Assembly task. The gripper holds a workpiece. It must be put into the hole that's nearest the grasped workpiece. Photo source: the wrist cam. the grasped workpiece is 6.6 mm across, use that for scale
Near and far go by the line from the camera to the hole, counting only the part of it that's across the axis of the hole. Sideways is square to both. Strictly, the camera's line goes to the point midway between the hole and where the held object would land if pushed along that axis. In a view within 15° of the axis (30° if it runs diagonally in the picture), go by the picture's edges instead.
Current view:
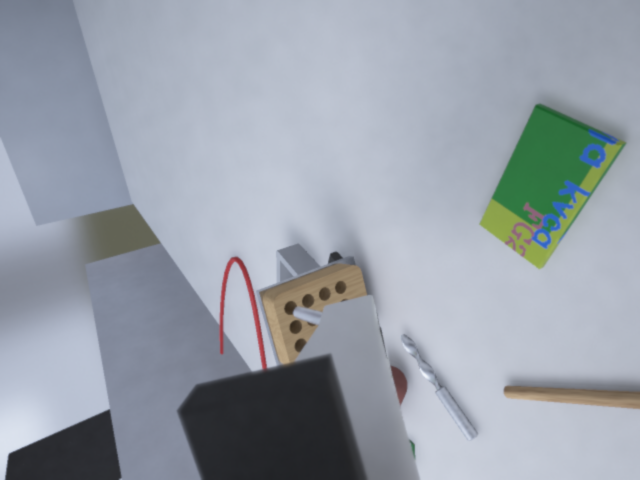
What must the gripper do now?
Tilt the workpiece's rear end 3 deg down in the image, pivoting on its leading end. Move the workpiece 1.7 mm farther from the camera. Then guide it straight in.

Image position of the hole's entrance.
(290, 308)

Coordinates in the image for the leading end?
(298, 312)

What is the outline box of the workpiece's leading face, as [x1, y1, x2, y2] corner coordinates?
[294, 307, 303, 317]

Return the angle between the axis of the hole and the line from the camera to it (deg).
27

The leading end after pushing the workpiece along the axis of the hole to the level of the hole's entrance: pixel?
(287, 307)
